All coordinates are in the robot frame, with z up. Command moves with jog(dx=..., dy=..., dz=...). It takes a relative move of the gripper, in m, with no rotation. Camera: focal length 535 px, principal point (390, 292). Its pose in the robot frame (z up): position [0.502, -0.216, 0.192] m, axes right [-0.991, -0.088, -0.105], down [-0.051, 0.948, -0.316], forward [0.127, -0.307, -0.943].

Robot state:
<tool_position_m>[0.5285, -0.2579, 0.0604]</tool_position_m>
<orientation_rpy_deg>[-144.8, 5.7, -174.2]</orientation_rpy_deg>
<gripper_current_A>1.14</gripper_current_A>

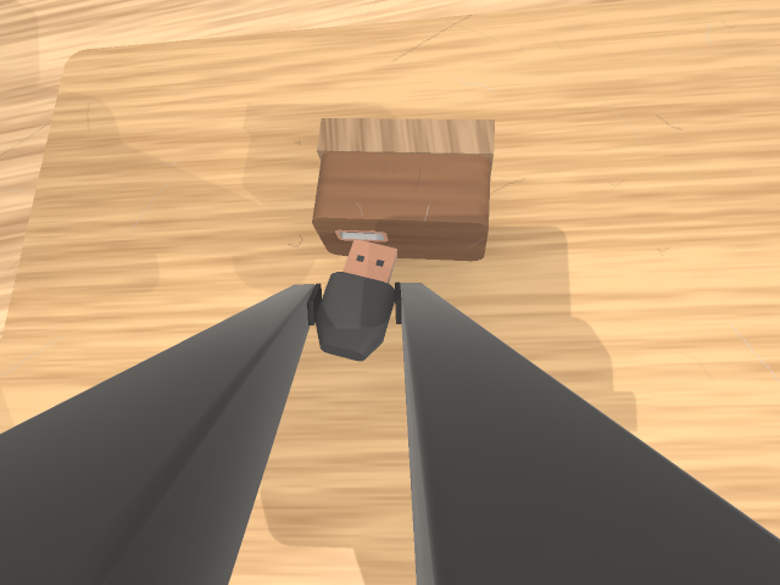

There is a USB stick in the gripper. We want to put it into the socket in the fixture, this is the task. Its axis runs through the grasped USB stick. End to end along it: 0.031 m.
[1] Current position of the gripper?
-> [0.5285, -0.2579, 0.0604]
